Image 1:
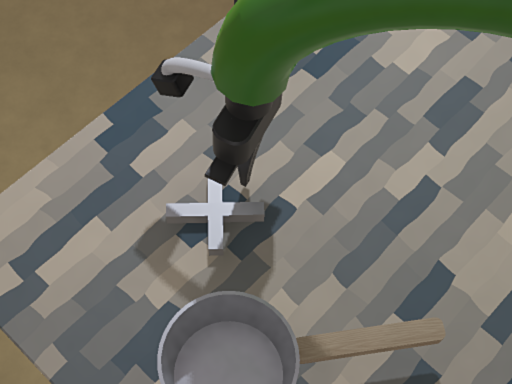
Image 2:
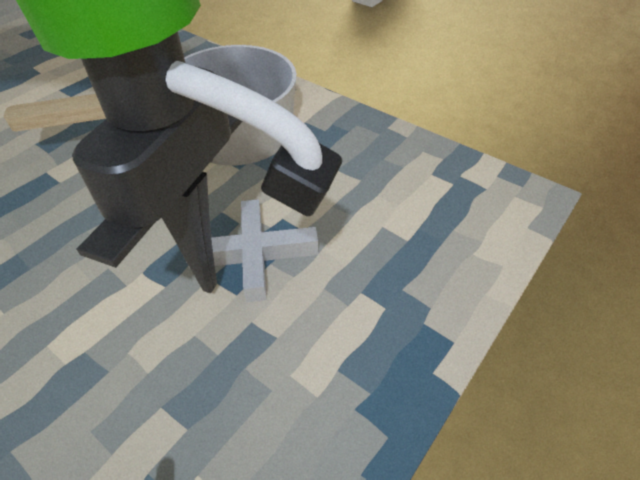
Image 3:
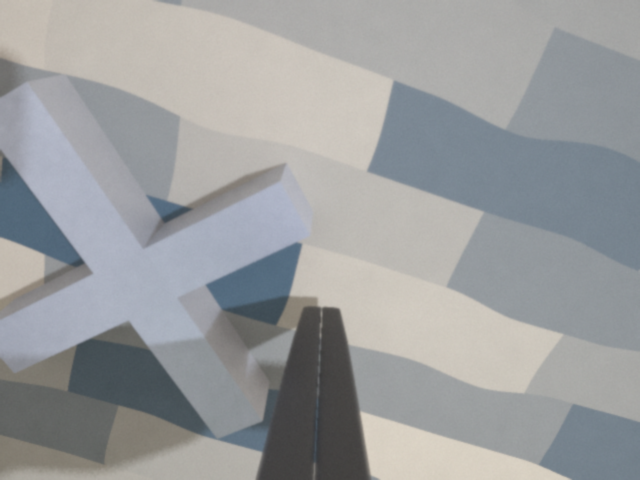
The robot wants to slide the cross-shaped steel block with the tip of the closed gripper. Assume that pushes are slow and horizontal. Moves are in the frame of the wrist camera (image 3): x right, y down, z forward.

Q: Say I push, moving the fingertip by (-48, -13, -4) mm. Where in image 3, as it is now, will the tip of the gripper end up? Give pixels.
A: (145, 270)

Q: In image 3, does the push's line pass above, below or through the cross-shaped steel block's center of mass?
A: Through it

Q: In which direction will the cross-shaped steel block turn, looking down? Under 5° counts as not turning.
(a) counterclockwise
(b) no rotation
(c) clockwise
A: b
